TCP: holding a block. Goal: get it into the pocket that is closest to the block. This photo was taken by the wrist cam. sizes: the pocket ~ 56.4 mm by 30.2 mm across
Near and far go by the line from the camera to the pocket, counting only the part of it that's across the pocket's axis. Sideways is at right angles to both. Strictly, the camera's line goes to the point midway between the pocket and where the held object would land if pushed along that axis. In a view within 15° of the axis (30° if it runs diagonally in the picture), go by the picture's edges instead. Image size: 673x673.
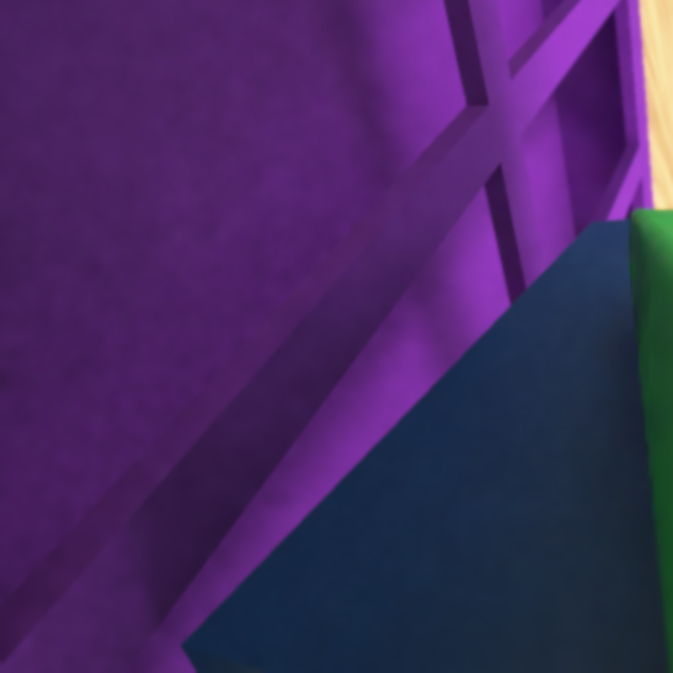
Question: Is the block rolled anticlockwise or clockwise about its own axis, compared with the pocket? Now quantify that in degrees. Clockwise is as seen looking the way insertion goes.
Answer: 10° clockwise
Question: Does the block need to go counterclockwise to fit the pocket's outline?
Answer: Yes
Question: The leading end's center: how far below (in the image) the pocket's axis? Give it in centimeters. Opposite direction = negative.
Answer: 0.1
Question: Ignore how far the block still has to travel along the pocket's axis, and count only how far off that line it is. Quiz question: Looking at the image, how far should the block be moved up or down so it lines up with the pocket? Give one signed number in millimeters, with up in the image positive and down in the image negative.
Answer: +1 mm
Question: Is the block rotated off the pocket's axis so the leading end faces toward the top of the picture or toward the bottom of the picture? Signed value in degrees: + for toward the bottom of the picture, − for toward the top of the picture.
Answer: 3
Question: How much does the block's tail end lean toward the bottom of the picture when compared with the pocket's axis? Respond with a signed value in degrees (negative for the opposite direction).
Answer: -3
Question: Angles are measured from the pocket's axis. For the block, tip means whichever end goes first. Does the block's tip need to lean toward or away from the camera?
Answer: It needs to lean toward the camera.
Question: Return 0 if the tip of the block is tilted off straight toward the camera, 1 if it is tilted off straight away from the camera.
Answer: 1
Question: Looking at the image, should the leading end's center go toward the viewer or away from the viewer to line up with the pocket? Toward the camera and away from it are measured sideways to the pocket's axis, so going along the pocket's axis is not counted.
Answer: Toward
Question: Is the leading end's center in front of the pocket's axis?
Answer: No
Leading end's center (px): [512, 495]
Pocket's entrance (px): [419, 464]
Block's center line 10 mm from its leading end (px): [613, 506]
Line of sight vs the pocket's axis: 63°
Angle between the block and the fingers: 67°
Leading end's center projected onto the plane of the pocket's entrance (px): [434, 481]
